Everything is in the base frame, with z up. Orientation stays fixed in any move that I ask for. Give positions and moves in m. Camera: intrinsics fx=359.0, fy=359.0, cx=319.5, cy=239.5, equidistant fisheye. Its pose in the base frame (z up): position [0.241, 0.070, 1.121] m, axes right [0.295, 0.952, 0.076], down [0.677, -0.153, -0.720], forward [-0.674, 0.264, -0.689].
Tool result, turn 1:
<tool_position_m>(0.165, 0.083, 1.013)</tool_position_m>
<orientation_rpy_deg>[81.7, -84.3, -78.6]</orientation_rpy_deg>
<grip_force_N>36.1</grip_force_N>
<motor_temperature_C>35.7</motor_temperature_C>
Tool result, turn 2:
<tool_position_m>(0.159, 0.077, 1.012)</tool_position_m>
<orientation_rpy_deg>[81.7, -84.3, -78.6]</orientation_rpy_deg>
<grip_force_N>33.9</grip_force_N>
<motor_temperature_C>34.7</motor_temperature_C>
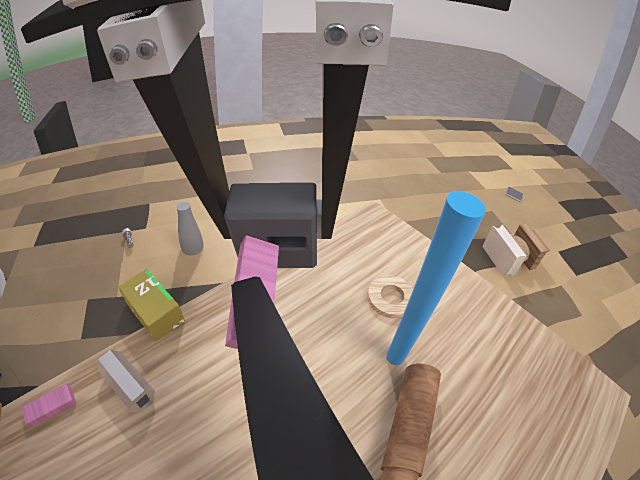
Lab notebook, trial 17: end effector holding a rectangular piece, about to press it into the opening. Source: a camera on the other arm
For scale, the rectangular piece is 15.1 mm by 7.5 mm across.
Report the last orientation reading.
[81.7, -84.3, -78.6]

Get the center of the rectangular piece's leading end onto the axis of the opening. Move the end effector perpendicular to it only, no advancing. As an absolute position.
(0.162, 0.088, 1.014)
